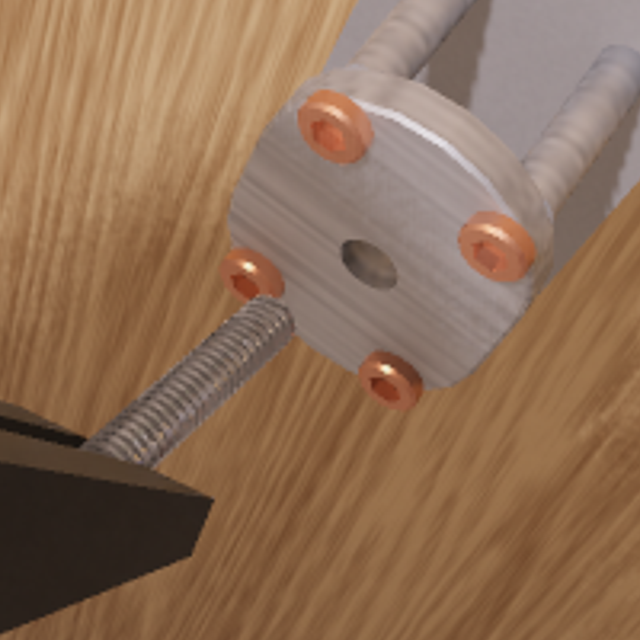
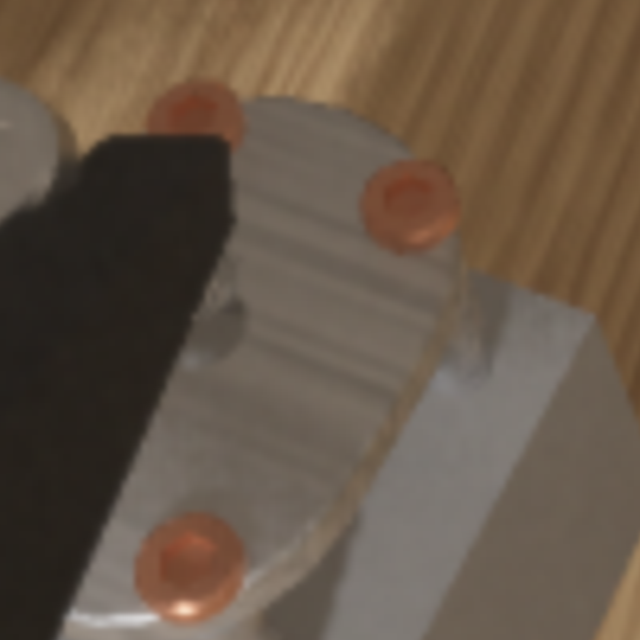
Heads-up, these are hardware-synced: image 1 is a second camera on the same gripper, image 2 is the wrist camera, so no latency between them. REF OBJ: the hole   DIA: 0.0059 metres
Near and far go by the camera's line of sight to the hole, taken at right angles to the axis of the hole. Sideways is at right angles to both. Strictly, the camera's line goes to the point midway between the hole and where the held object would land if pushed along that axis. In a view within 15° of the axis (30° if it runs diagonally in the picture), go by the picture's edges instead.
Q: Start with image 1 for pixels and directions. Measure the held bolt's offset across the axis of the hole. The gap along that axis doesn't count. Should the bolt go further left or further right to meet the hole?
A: right
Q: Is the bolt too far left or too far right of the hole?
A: left
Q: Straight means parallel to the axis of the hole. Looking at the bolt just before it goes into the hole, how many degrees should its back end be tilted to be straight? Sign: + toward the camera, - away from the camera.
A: -18°
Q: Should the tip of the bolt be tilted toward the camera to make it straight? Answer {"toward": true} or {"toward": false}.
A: {"toward": true}
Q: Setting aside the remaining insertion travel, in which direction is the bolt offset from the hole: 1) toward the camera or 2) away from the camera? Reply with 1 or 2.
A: 1
